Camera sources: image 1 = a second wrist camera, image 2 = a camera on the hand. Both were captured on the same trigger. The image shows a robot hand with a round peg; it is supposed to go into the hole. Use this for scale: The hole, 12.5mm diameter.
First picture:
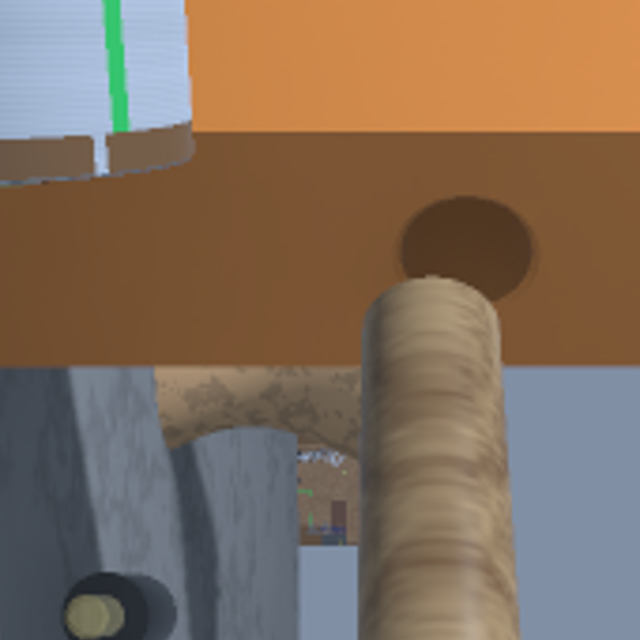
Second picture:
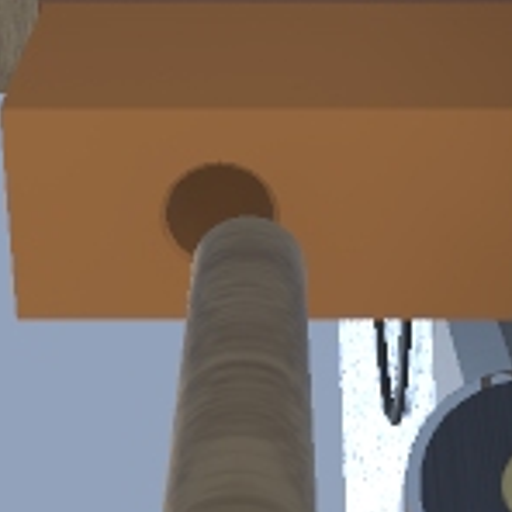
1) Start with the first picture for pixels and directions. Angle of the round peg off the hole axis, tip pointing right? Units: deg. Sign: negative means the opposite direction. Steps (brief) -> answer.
Tip at [430, 332]
30 mm back along its center line: [437, 591]
If it were straight, that would be at [427, 582]
The difference has a component of 10.4 px right
At about 13.07 px/mm, that's 10.4 / 13.07 = 0.8 mm
Its back end leans asin(0.8 / 30) = 2° that way, so its tip points left
So: -2
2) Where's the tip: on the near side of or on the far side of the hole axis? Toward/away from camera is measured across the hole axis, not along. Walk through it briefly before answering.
The first picture: tip at [430, 332], hole at [466, 258]
The second picture: tip at [248, 268], hole at [219, 217]
Let g be the gap along the axis, d the offset away from the first picture's camera, and s the offset to the right in the first picture
s ≈ -3.2 mm
In the first picture it looks 6.3 mm out along the axis: 0.59 g + 0.81 d + 0.02 s = 6.3
In the second picture it looks 5.5 mm out along the axis: 0.42 g - 0.91 d + 0.02 s = 5.5
Solving: g = 11.7 mm, d = -0.7 mm
So: near side
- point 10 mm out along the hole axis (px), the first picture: [467, 325]
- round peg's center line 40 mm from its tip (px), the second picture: [241, 470]
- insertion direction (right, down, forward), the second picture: [0.00, -0.47, 0.88]
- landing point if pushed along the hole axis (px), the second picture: [247, 222]
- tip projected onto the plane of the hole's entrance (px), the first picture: [432, 252]
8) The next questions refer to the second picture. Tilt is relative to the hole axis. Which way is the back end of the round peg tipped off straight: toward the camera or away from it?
The back end is tipped toward the camera.
